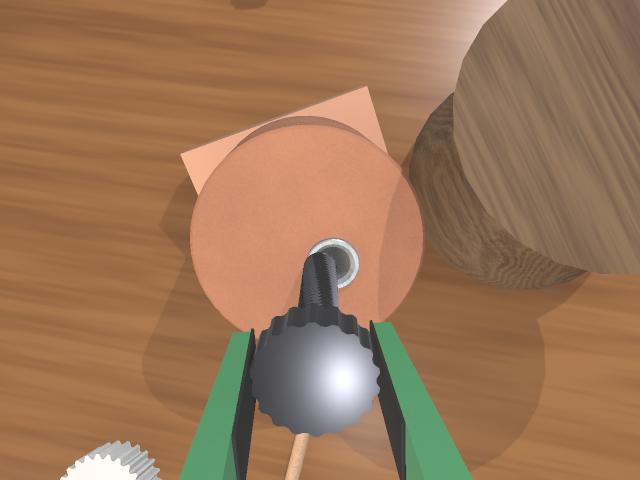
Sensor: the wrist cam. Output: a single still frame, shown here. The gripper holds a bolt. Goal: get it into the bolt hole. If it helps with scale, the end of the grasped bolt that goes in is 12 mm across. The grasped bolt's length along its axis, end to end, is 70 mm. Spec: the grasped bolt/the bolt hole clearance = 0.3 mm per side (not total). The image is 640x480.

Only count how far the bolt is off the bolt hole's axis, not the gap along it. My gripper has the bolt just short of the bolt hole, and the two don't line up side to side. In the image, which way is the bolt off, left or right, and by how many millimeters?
Left, 5 mm
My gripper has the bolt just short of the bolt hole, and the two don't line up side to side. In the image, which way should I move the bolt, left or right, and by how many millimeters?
Right, 5 mm
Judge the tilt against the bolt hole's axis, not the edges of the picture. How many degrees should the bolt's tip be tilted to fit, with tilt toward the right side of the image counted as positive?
-4°
